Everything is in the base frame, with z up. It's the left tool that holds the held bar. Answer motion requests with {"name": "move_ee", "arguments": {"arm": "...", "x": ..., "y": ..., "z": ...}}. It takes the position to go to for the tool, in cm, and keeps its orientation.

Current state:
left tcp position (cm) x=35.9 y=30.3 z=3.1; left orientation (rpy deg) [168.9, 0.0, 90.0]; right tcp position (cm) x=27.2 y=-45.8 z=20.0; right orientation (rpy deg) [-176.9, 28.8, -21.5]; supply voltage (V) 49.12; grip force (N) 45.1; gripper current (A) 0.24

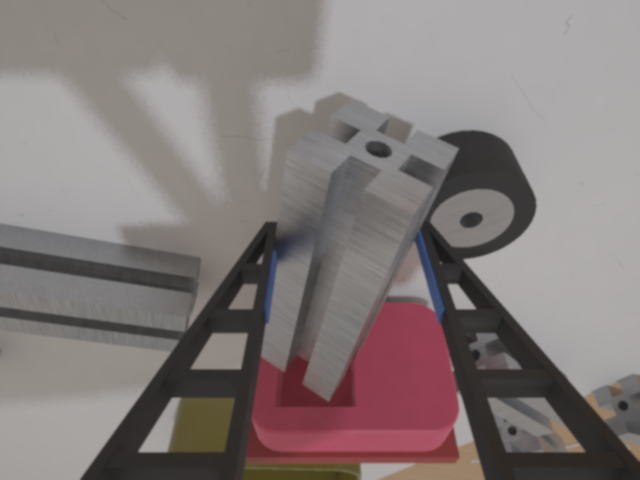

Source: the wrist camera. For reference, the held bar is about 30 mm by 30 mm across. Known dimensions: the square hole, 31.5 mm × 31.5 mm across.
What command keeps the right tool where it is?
{"name": "move_ee", "arguments": {"arm": "right", "x": 27.2, "y": -45.8, "z": 20.0}}
